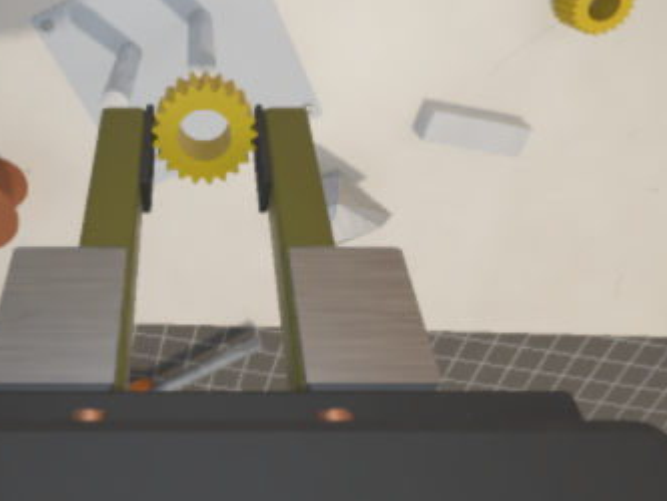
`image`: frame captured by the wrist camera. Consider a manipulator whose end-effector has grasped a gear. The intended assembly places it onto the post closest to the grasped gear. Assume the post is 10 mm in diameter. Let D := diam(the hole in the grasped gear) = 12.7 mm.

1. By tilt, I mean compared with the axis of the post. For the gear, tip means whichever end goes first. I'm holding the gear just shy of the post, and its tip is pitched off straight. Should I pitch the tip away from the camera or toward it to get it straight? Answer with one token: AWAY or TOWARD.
TOWARD
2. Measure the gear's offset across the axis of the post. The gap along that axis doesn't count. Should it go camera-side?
No.
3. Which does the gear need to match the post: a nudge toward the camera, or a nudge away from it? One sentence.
It needs a nudge away from the camera.
